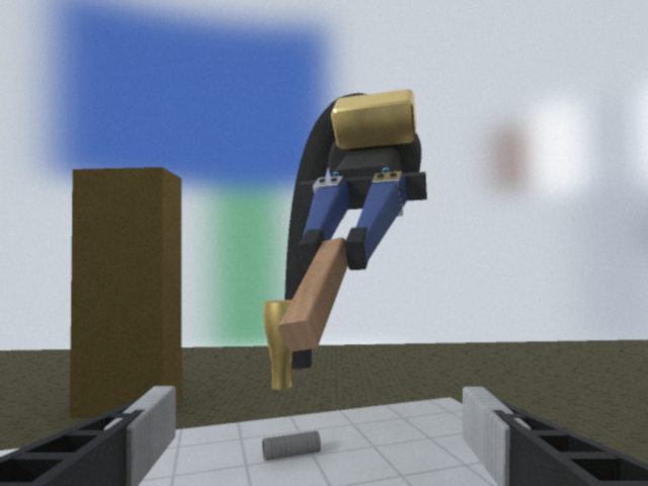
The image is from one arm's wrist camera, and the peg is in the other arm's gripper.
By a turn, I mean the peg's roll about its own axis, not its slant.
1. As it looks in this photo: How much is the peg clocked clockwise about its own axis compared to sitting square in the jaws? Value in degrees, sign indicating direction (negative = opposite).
-12
